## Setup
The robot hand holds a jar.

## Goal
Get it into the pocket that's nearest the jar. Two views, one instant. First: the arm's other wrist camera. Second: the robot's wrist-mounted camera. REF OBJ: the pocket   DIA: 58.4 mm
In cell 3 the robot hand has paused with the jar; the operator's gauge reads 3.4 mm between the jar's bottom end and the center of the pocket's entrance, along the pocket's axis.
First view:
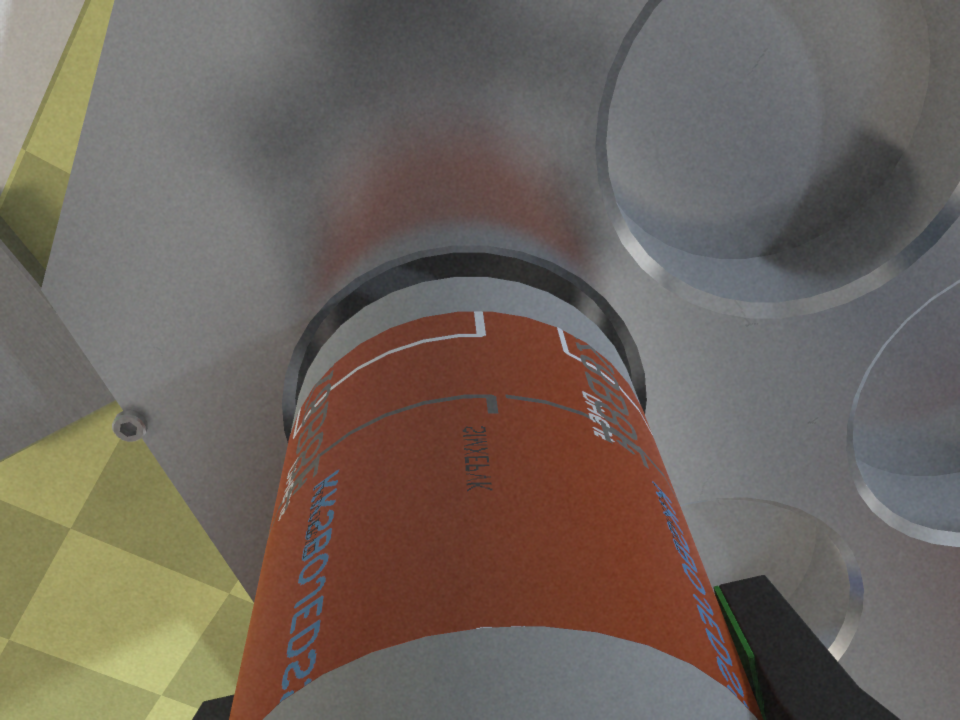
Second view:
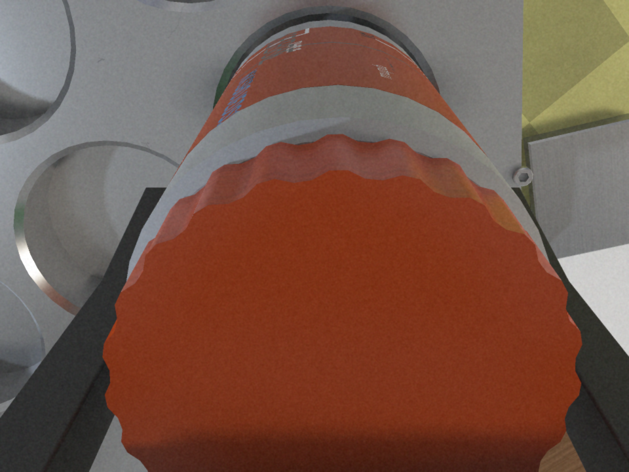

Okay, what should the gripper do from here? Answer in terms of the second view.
It's lined up and straight, so guide it straight in.
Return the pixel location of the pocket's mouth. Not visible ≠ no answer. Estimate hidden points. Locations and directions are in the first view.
[466, 415]
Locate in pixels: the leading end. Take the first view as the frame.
[466, 426]
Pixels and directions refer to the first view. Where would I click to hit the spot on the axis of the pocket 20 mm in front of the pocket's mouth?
[472, 484]
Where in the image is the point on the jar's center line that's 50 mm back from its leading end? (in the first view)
[484, 644]
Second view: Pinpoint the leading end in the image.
[328, 131]
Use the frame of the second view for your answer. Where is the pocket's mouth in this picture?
[327, 127]
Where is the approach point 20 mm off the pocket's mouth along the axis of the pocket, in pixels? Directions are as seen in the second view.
[328, 150]
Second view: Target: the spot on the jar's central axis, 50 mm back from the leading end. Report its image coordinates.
[331, 202]
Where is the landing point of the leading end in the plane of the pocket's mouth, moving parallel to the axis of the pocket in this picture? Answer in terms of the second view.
[327, 127]
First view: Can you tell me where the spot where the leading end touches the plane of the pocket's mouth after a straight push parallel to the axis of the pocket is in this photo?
[466, 415]
